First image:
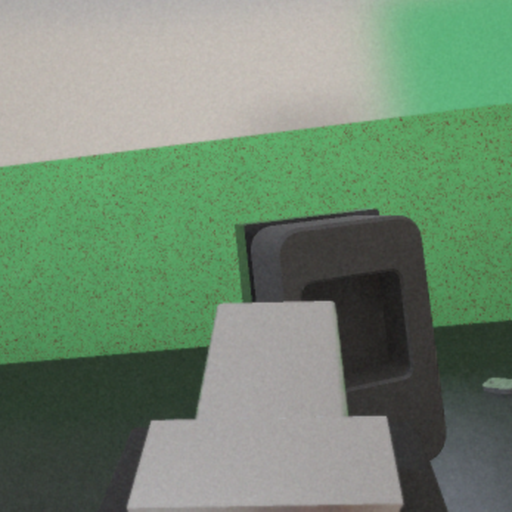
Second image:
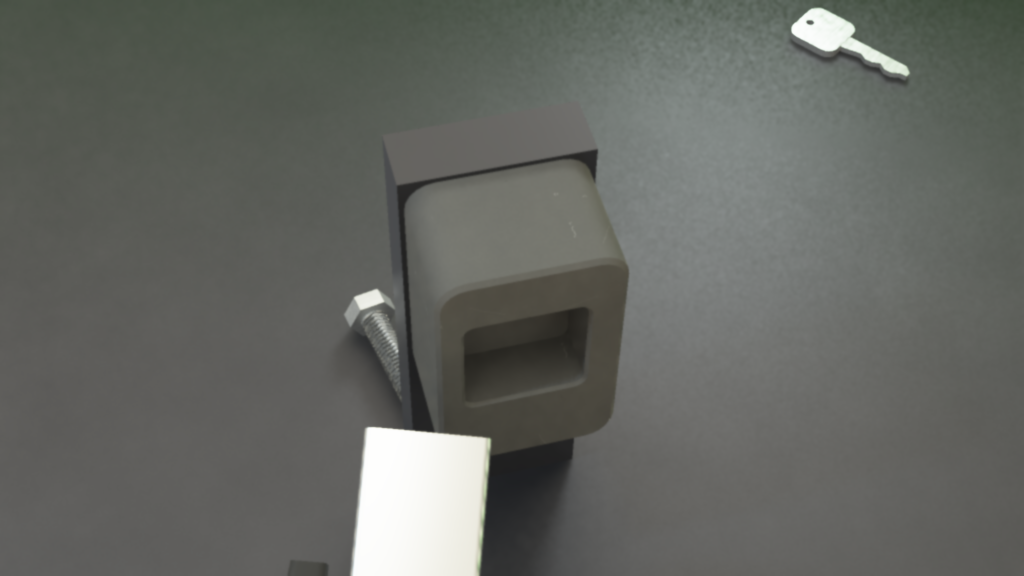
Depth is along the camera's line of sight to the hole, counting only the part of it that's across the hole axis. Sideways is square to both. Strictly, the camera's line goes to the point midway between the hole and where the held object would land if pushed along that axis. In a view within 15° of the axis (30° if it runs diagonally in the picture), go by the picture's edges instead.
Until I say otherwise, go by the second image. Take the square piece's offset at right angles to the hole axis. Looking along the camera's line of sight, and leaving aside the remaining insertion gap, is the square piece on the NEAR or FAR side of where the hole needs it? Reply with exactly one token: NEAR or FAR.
NEAR

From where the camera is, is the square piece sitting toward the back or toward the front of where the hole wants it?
front

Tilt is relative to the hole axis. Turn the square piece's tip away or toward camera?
away

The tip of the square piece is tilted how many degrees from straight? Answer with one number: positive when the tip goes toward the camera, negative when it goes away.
+24.2°

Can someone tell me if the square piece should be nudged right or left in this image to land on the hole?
It should be nudged right.

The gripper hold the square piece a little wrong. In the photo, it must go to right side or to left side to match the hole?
Right side

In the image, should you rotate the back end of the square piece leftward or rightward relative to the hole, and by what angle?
Rightward, 21.4°

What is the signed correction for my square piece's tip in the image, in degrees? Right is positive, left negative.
-21.4°
